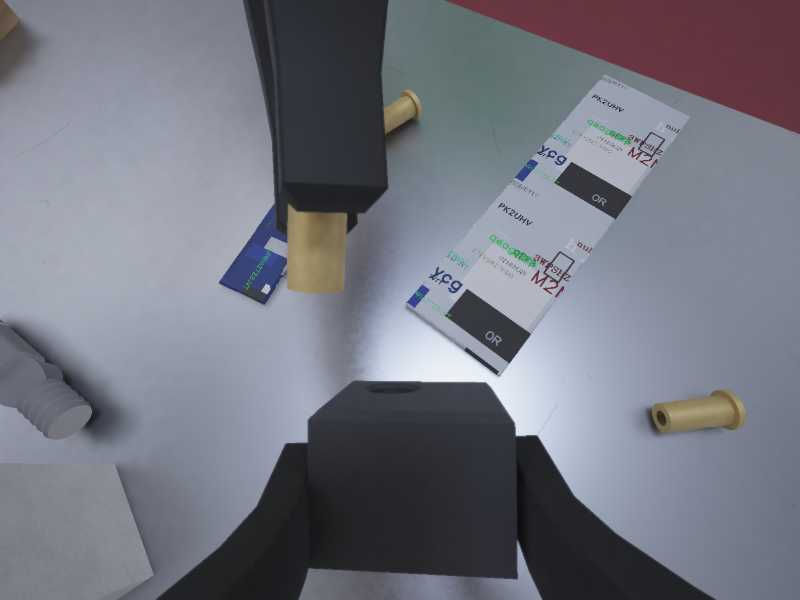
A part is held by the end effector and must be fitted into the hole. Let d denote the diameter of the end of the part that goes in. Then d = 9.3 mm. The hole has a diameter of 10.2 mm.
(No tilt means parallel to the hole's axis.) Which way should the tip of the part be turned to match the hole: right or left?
Right
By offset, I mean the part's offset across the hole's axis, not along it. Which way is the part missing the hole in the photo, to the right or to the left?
It's missing it to the left.
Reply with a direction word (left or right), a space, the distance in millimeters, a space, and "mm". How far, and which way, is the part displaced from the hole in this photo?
left 14 mm
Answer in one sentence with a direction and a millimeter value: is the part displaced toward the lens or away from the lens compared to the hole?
It is displaced 16 mm toward the lens.
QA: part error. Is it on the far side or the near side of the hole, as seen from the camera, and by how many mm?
Near side, 16 mm
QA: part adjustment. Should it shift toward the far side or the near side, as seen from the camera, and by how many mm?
Far side, 16 mm
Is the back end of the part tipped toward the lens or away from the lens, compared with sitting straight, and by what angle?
Toward the lens, 13°
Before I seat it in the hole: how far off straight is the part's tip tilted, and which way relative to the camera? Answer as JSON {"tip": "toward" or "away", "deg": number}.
{"tip": "away", "deg": 13}
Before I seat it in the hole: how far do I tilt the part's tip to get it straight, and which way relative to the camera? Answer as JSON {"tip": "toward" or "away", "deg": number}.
{"tip": "toward", "deg": 13}
